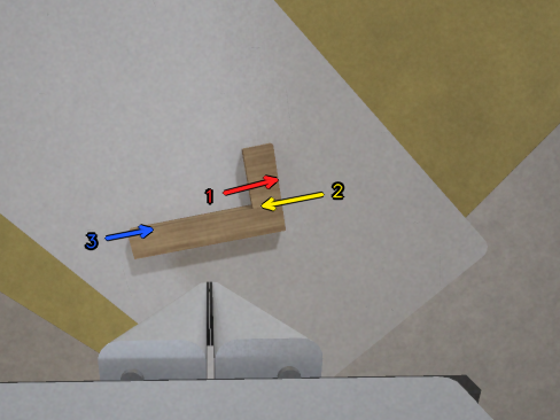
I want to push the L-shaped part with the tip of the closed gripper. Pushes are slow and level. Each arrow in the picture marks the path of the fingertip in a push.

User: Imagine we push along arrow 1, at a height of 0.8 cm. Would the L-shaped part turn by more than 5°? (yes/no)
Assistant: yes
